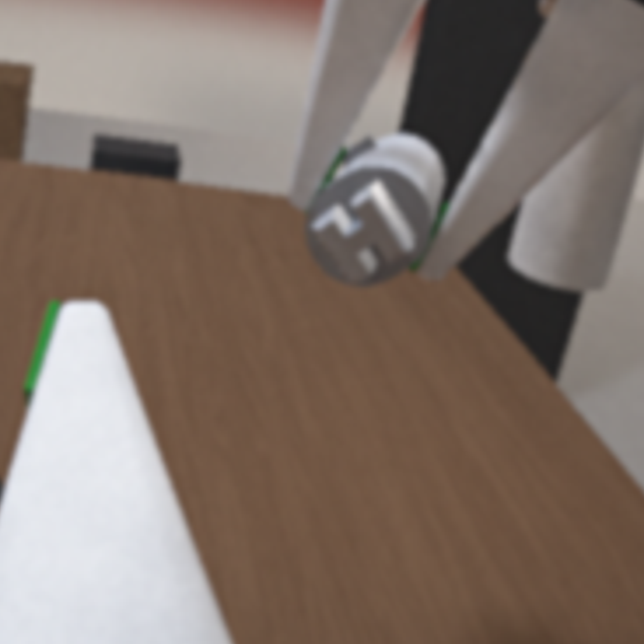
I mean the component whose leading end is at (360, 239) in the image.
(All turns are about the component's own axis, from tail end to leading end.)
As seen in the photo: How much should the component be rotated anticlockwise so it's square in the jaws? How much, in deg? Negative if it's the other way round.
28.5
